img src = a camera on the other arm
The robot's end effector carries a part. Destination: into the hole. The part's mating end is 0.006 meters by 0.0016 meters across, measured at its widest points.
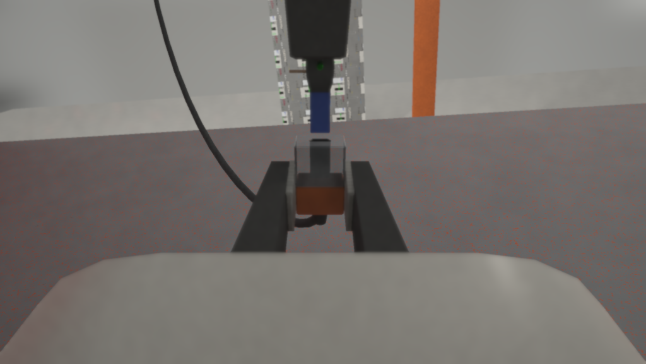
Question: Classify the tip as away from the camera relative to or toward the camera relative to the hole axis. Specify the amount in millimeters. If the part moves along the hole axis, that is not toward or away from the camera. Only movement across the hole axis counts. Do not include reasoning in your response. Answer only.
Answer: 0.0 mm

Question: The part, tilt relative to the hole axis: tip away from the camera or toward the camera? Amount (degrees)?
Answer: 0°

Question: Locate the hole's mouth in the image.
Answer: (320, 140)

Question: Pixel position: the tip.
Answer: (320, 132)

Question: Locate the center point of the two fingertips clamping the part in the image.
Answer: (318, 53)

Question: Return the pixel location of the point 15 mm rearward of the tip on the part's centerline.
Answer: (320, 82)

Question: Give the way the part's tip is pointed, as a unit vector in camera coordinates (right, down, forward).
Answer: [0.00, 0.90, 0.44]

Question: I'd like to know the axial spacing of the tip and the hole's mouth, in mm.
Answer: 2.6 mm

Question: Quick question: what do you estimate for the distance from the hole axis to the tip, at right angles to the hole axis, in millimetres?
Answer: 0.0 mm
